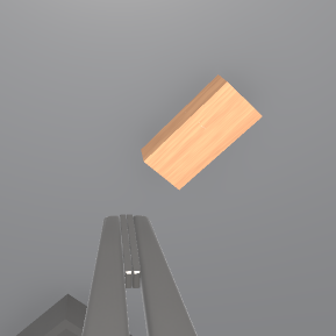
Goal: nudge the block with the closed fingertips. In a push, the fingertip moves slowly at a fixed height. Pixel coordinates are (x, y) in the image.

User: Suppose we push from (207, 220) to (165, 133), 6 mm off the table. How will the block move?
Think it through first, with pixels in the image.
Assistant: In the image, it goes mostly up.
The center of mass is at (198, 134).
The push's line passes left of the center of mass.
Pushing up, left of the center of mass, turns it clockwise.
Answer: It slides, and turns clockwise by about 50° (seen from above).
